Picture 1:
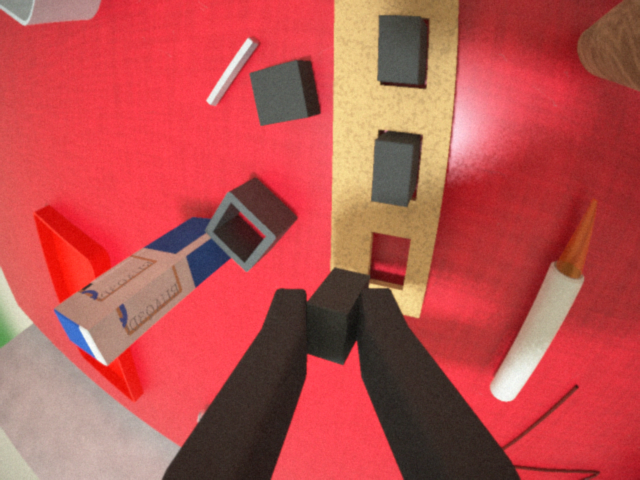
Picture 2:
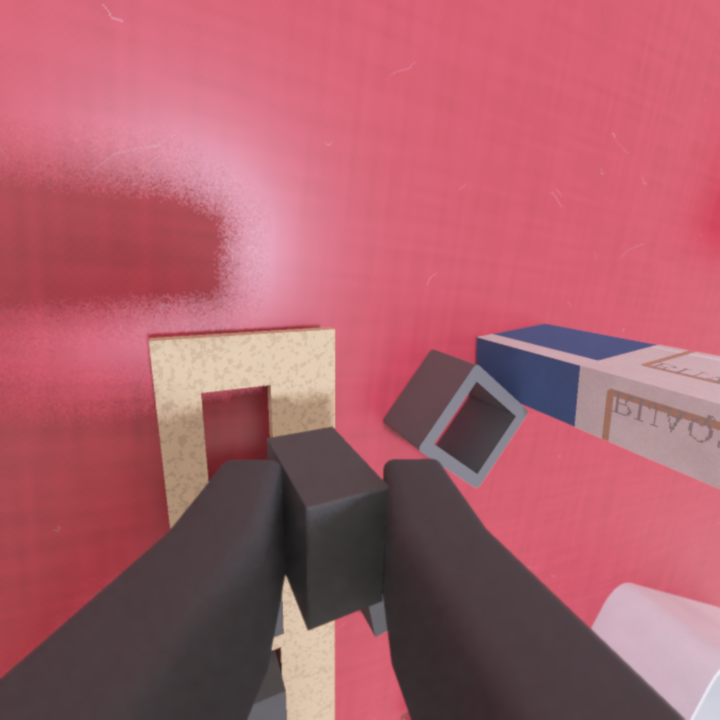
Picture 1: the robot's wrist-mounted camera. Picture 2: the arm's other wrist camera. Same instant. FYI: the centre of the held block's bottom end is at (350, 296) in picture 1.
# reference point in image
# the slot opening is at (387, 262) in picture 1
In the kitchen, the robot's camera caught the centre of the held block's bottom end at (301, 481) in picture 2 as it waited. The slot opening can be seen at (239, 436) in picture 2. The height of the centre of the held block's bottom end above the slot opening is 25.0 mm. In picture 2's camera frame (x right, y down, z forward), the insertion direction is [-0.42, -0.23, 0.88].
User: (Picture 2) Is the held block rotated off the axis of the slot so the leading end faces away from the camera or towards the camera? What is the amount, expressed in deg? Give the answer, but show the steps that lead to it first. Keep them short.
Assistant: Leading end at (301, 481)
20 mm back along its center line: (345, 554)
If it were straight, that would be at (342, 551)
The difference has a component of 4.3 px away from the camera
At about 5.39 px/mm, that's 4.3 / 5.39 = 0.8 mm
Its back end leans asin(0.8 / 20) = 2° that way, so its leading end points towards the camera
=> 2° towards
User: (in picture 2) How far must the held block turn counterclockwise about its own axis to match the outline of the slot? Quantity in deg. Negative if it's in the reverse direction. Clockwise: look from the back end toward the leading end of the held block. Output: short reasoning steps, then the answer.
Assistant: Across its leading end, its midline runs from (268, 489) to (331, 474)
Matched to the slot, that would run from (268, 488) to (331, 474)
So it's rolled about 0°
=> 0
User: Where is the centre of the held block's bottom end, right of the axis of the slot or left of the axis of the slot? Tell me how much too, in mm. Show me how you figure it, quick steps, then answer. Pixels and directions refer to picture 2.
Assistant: Leading end at (301, 481), slot at (239, 436)
Gap along the axis ≈ 25.0 mm
Pushed straight in, it lands at (269, 429)
Its miss has a component of 30.1 px right
Scale that way ≈ 4.47 px/mm
Offset = 30.1 / 4.47 = 6.7 mm
=> 6.7 mm right
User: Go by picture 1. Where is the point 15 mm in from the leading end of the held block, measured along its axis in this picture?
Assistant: (333, 323)
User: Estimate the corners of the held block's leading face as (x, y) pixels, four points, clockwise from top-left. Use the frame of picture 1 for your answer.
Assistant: (334, 266), (370, 274), (364, 324), (332, 315)
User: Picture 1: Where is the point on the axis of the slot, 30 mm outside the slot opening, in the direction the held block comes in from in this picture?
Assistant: (366, 309)
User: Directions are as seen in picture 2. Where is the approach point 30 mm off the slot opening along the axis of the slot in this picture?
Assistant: (269, 508)
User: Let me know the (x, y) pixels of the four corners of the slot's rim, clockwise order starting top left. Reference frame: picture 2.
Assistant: (200, 392), (270, 384), (274, 475), (208, 489)
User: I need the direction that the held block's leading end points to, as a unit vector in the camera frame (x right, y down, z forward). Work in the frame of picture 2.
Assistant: [-0.44, -0.26, 0.86]
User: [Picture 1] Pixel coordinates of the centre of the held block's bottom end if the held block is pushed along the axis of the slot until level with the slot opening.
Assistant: (370, 260)
